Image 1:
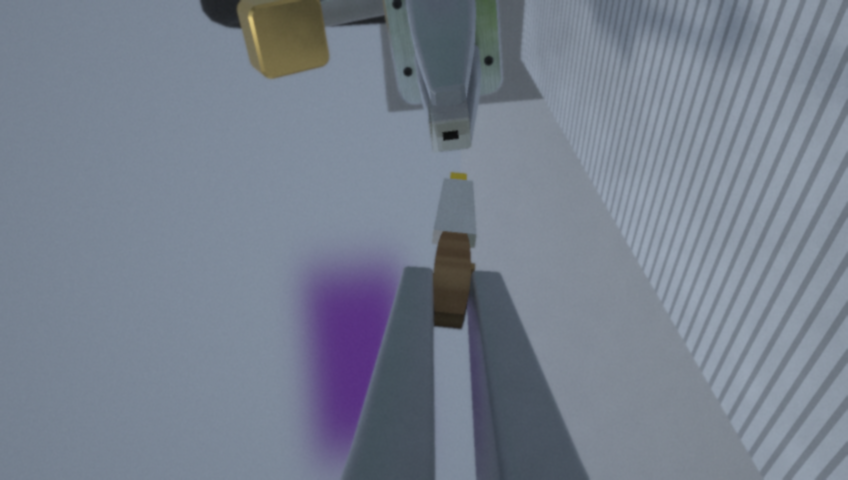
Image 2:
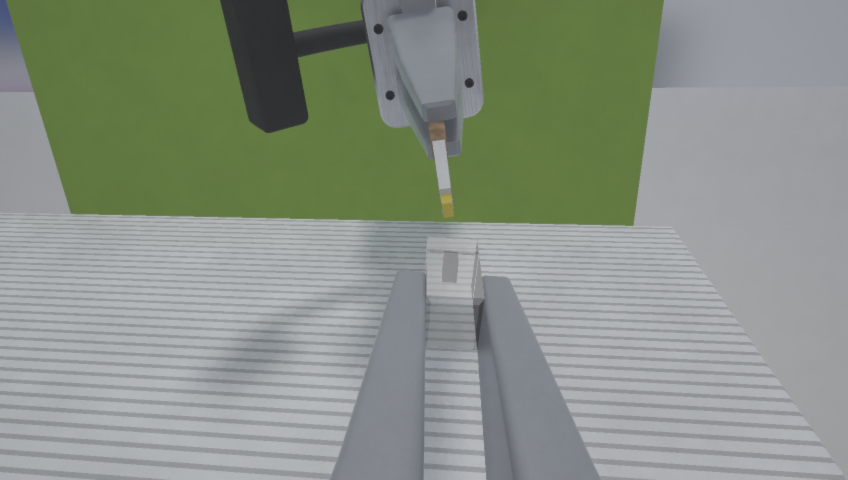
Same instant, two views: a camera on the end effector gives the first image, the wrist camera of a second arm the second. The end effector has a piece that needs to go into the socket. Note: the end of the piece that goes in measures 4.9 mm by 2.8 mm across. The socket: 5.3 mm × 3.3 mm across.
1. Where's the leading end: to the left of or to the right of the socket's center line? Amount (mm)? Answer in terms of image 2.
0.1 mm right

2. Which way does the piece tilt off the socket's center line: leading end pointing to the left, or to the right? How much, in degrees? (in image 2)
2.8° right

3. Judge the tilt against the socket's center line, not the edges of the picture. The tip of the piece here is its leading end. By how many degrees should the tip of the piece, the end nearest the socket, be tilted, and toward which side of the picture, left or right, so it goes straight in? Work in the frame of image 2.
2.8° to the left

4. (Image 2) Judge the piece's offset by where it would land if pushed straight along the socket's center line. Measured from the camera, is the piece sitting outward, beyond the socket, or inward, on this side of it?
Outward

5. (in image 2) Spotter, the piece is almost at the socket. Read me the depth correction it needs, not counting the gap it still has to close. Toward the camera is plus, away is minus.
+1.4 mm

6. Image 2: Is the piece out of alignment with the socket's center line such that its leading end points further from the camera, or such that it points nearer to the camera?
Further

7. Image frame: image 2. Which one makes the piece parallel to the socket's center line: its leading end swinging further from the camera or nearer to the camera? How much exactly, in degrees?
4.3° nearer
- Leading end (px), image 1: (458, 176)
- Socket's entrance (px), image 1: (450, 135)
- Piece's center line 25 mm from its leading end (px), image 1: (455, 220)
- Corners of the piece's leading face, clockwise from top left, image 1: (450, 171), (467, 173), (466, 181), (449, 180)
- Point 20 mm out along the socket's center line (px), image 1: (452, 163)
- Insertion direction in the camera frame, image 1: [0.01, -0.58, 0.82]
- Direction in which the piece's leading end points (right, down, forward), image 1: [0.08, -0.54, 0.84]
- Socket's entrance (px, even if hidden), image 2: (449, 261)
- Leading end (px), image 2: (447, 210)
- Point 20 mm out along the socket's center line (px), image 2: (448, 220)
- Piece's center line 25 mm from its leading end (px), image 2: (442, 168)
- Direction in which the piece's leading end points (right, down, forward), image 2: [0.04, 0.57, -0.82]
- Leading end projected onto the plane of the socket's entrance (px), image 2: (450, 266)
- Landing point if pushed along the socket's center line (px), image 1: (454, 135)

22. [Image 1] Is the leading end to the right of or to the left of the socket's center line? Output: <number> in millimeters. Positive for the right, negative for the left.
1.4

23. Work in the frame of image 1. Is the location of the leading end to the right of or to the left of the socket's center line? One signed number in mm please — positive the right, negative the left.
1.4
